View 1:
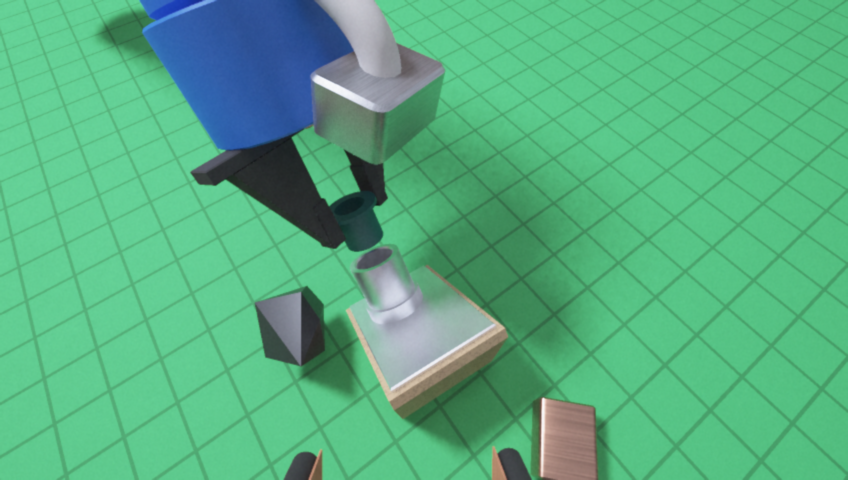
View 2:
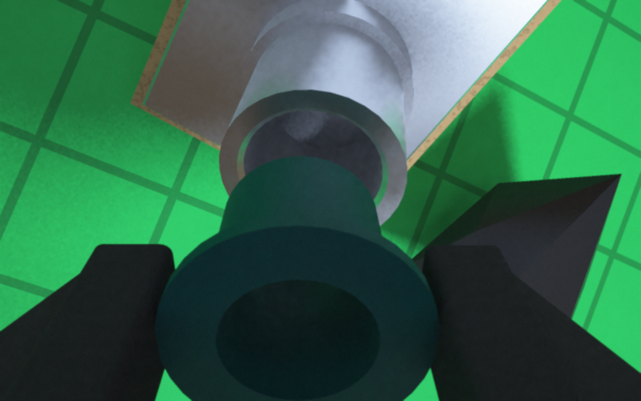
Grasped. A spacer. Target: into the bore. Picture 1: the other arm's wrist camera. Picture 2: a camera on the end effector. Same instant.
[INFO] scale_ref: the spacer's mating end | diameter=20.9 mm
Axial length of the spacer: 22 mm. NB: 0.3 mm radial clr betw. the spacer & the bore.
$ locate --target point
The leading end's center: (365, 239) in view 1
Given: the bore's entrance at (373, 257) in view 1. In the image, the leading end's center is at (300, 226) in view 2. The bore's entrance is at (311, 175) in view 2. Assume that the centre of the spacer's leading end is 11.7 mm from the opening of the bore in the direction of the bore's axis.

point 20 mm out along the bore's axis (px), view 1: (358, 226)
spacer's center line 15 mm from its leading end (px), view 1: (354, 216)
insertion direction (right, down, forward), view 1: [0.35, 0.85, 0.39]
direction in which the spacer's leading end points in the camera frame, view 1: [0.29, 0.78, 0.56]
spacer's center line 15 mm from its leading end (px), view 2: (299, 299)
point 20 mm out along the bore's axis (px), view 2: (294, 270)
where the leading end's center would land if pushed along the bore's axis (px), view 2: (310, 175)
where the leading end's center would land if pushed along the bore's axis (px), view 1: (374, 257)

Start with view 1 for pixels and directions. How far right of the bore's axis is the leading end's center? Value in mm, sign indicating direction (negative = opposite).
0.2

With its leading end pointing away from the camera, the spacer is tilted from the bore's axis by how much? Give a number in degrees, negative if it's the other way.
11
